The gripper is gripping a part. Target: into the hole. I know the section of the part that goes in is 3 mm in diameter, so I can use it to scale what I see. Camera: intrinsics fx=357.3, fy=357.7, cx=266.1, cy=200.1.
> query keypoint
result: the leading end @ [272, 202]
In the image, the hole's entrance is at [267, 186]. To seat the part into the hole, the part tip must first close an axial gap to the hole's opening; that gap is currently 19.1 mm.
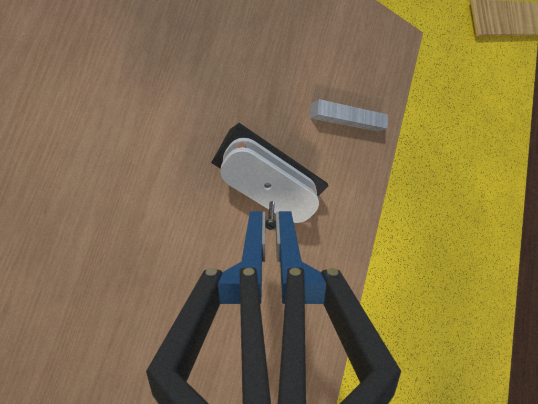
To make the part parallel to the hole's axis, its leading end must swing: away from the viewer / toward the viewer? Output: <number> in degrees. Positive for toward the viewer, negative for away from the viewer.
2
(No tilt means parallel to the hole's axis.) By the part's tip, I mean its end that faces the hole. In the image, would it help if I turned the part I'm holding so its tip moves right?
No
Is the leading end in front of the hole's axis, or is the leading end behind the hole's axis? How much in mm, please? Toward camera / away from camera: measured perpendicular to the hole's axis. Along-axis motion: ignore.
0.5 mm in front
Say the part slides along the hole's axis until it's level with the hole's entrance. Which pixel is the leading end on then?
[271, 185]
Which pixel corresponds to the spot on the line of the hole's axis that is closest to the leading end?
[267, 203]
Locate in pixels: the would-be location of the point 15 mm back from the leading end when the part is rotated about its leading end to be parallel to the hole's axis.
[272, 218]
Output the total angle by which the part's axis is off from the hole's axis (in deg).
3
